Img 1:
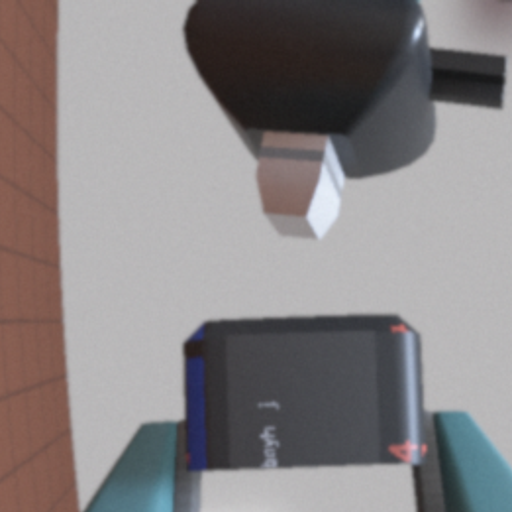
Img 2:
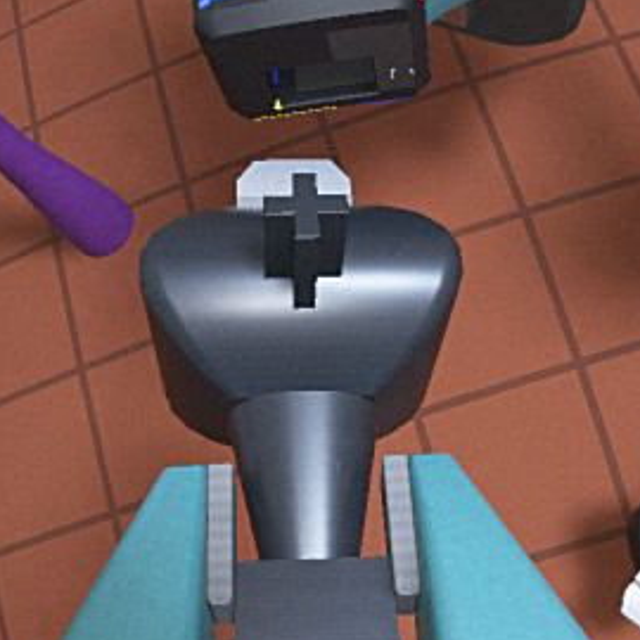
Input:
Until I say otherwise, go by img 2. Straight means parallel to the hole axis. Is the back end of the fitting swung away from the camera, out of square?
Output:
No
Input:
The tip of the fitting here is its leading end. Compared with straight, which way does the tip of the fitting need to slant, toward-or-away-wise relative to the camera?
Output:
Toward the camera
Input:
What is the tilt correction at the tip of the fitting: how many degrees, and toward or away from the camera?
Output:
11° toward the camera
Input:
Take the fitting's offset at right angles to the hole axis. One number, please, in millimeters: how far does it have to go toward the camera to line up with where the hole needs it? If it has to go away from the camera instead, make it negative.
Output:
-2.6 mm
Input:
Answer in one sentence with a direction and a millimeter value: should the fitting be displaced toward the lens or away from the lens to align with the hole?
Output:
It should be displaced 2.6 mm away from the lens.
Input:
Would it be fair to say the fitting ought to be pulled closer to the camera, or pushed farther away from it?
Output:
pushed
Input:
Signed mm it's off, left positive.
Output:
5.0 mm
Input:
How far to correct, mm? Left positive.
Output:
-5.0 mm
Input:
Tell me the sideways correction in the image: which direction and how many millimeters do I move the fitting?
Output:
Right, 5.0 mm
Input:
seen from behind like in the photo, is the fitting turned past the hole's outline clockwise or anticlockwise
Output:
clockwise
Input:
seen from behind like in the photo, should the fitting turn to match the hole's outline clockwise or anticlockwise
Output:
anticlockwise
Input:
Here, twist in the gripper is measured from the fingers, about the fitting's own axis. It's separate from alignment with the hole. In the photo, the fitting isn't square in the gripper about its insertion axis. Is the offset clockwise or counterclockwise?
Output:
Clockwise
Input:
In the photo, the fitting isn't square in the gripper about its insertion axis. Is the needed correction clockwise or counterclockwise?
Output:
Counterclockwise
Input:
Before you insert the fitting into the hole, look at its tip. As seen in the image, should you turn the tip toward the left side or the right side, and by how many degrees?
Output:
The left side, 2 degrees
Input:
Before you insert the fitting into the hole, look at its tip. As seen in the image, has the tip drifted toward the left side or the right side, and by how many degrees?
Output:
The right side, 2 degrees
